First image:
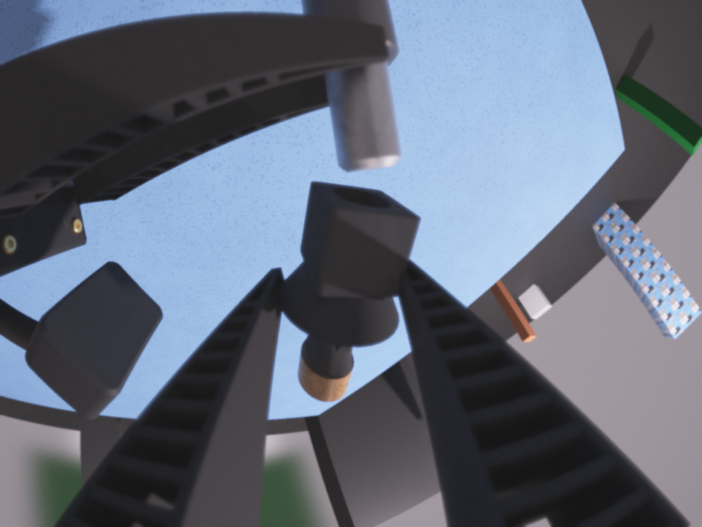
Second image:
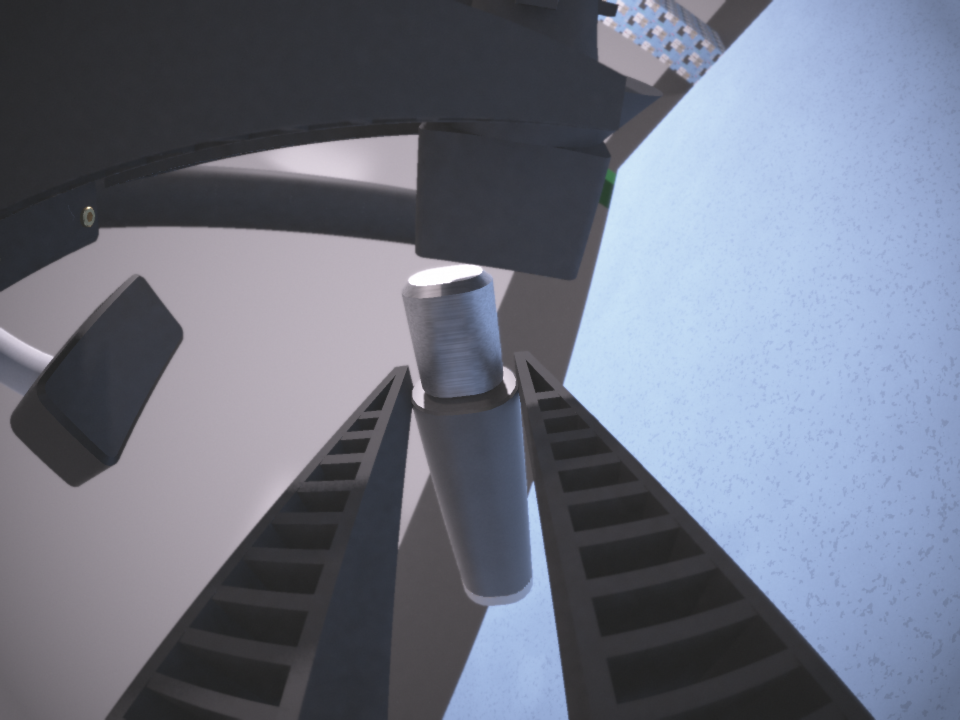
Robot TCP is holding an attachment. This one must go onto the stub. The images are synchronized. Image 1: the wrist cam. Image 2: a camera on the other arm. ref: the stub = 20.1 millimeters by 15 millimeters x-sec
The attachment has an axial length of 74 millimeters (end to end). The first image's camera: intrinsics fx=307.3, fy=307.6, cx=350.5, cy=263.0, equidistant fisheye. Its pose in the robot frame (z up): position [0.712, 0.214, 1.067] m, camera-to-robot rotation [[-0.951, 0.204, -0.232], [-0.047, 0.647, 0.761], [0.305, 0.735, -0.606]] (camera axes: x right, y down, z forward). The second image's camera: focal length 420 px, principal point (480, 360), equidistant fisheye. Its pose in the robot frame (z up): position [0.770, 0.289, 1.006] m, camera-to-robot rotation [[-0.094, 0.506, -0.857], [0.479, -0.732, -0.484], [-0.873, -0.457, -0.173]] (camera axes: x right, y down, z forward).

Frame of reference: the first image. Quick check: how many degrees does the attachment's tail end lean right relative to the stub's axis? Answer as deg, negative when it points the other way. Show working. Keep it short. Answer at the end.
Leading end at (361, 196)
50 mm back along its center line: (332, 333)
If it were straight, that would be at (380, 346)
The difference has a component of 48.1 px left
At about 2.85 px/mm, that's 48.1 / 2.85 = 16.9 mm
Its tail end leans asin(16.9 / 50) = 20° that way, so its leading end points right
Answer: -20
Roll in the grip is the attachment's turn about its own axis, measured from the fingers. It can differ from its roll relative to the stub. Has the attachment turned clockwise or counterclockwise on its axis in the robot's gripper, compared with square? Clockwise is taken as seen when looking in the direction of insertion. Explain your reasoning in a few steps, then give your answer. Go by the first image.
Across its leading end, its midline runs from (319, 191) to (399, 202)
Square in the fingers, that would run from (318, 188) to (403, 205)
So it's rolled about 15° clockwise
Answer: Clockwise
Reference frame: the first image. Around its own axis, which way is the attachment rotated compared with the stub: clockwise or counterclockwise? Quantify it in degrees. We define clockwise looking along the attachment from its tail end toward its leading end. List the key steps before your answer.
Across its leading end, its midline runs from (319, 191) to (399, 202)
Matched to the stub, that would run from (318, 190) to (401, 204)
So it's rolled about 8° clockwise
Answer: 8° clockwise
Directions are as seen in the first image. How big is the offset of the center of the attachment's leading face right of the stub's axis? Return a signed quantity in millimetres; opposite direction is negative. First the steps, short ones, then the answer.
Leading end at (361, 196), stub at (370, 169)
Gap along the axis ≈ 7.4 mm
Pushed straight on, it lands at (357, 171)
Its miss has a component of 12.2 px left
Scale that way ≈ 3.71 px/mm
Offset = 12.2 / 3.71 = 3.3 mm
Answer: -3.3
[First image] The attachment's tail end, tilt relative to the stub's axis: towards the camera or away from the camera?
Away
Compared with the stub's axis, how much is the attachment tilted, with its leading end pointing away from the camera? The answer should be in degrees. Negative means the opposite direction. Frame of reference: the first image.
-9
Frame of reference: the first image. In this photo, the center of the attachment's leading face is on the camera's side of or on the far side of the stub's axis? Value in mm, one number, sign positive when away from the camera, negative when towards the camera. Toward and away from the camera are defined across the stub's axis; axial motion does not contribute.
12.2
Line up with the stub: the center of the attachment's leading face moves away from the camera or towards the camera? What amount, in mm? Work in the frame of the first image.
12.2 mm towards
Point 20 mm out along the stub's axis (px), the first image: (380, 246)
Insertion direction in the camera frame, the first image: [-0.14, -0.95, -0.26]
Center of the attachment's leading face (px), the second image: (500, 235)
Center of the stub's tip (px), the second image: (445, 274)
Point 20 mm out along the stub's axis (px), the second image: (430, 183)
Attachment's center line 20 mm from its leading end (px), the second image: (514, 144)
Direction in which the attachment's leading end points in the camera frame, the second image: [-0.10, 0.68, 0.73]
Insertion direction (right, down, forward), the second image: [0.12, 0.86, 0.49]
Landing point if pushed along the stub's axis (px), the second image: (504, 268)
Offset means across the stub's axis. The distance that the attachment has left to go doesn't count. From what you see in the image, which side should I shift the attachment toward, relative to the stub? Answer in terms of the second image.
The left
